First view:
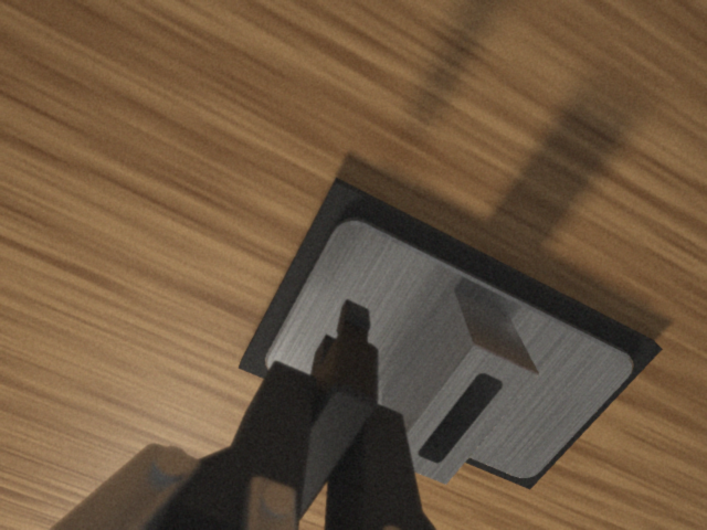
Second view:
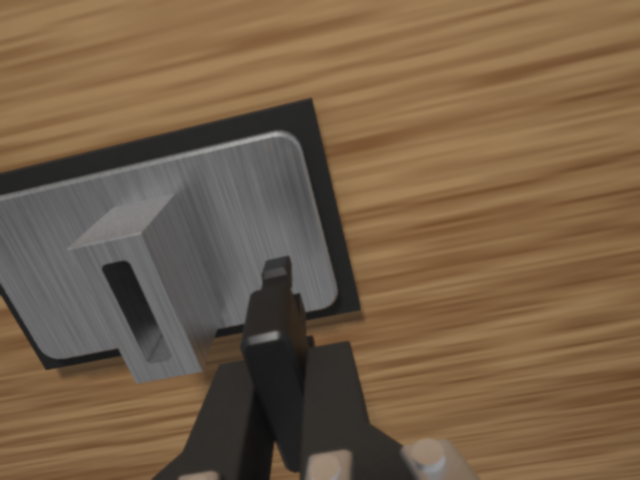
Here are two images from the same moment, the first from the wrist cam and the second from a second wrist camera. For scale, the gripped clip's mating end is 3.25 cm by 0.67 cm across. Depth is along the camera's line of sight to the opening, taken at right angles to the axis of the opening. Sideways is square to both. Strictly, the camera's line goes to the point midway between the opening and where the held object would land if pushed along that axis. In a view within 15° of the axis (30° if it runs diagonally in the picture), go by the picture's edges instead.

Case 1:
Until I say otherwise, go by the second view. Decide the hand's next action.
Tilt the gripped clip's back end 2° left, pivoting on its leading end. Move the gripped clip 0.038 m left and 0.021 m away from the camera. Then slide it straight in.
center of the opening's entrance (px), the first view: [458, 420]
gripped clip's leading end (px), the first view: [332, 347]
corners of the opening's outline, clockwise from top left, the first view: [480, 371], [505, 382], [439, 464], [415, 454]
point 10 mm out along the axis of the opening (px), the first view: [465, 446]
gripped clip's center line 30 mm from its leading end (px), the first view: [319, 427]
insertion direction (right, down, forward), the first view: [0.01, -0.42, 0.91]
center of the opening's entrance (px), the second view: [138, 314]
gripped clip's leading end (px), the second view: [291, 304]
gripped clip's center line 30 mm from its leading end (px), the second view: [288, 378]
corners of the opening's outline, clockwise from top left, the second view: [99, 265], [128, 259], [173, 359], [147, 364]
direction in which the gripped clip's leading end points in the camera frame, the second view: [-0.04, -0.41, 0.91]
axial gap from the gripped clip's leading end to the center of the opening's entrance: 0.001 m
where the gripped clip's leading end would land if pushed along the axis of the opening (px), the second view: [291, 302]
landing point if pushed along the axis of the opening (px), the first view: [332, 345]
